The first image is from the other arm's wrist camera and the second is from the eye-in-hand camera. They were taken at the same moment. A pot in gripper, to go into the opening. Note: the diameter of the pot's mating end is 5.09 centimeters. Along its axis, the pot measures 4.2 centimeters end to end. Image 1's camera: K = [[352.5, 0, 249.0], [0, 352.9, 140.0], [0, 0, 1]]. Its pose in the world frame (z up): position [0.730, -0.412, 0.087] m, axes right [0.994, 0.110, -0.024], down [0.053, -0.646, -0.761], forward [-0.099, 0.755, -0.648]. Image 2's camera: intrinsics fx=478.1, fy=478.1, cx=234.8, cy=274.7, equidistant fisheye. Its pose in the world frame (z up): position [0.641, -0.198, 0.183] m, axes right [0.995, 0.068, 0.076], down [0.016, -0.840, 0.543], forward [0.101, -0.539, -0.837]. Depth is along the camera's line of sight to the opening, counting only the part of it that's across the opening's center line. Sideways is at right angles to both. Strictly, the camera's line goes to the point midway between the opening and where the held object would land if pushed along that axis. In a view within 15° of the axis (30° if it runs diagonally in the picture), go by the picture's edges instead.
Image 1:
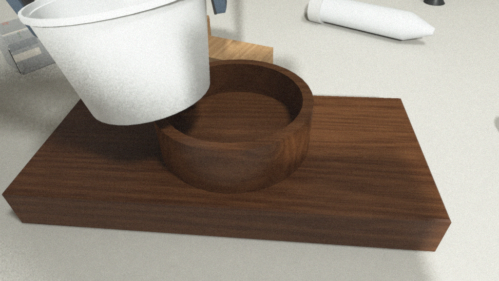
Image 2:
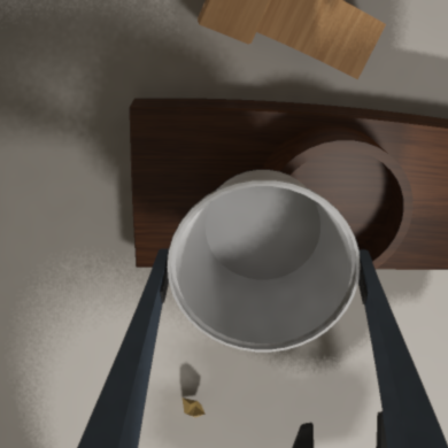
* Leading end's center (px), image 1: (151,92)
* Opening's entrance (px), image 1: (232,97)
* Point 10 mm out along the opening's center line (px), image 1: (231,77)
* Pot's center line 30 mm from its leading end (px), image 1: (128,22)
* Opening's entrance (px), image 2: (339,216)
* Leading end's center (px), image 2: (262,227)
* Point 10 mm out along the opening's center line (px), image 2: (345,227)
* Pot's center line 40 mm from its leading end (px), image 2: (263,271)
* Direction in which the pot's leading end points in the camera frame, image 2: [0.04, -0.47, 0.88]
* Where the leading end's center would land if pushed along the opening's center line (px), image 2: (261,223)
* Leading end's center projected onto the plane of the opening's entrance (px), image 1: (153,100)
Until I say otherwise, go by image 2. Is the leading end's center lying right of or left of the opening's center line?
Left
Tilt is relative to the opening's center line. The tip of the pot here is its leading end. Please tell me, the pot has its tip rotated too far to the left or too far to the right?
Too far to the right.
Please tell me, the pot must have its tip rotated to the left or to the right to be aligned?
To the left.
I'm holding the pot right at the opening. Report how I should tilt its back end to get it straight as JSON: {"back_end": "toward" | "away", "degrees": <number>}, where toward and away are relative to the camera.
{"back_end": "away", "degrees": 7}
